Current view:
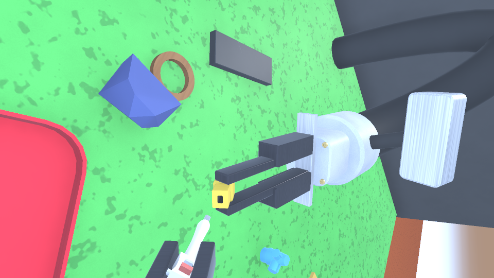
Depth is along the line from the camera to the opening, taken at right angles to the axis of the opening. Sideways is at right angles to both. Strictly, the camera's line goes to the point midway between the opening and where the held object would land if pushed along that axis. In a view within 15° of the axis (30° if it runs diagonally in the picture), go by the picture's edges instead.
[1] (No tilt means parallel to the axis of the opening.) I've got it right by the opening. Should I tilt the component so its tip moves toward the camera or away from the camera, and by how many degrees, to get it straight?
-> Tip toward the camera, 2°
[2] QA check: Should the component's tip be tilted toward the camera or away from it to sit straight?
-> The tip should be tilted 2° toward the camera.
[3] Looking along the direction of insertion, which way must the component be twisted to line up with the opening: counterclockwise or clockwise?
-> counterclockwise
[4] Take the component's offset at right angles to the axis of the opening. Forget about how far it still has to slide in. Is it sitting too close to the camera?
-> No
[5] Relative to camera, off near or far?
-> Far
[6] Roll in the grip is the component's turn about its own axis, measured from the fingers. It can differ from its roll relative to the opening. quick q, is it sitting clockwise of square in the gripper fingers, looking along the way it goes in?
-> yes
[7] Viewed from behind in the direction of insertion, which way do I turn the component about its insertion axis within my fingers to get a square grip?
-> Anticlockwise
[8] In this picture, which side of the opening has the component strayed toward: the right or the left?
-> It has strayed toward the left.
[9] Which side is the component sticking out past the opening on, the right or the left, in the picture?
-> left
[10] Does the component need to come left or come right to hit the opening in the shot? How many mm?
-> Right, 3 mm
